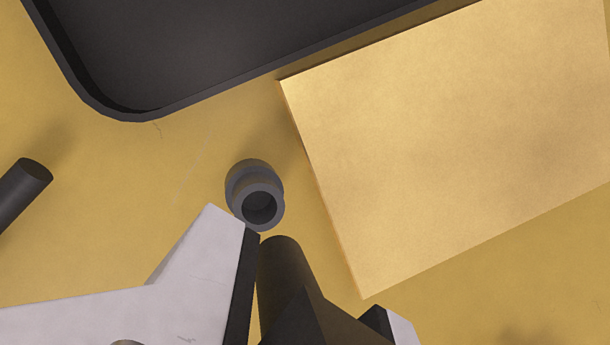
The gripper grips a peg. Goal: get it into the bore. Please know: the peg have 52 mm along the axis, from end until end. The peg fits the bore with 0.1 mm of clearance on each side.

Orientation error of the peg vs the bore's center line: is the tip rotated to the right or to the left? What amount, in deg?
right, 1°
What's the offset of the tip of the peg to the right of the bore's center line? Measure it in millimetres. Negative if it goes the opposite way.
0.5
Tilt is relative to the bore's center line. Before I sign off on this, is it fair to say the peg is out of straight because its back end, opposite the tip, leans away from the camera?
No
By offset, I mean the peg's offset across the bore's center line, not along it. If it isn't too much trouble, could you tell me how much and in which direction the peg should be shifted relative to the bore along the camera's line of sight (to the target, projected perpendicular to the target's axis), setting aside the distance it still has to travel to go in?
0.7 mm away from the camera
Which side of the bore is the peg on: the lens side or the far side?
the lens side
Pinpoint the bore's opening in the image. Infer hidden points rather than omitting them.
(259, 207)
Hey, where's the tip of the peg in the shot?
(278, 259)
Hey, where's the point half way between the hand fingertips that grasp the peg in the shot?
(285, 304)
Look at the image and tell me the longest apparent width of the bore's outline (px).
36 px
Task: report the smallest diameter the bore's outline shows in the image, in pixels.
34 px
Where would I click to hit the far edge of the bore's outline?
(264, 223)
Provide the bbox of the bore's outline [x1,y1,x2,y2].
[241, 190, 277, 224]
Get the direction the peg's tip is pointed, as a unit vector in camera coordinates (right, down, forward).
[-0.17, -0.15, 0.97]
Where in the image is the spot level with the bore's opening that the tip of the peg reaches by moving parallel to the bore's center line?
(260, 205)
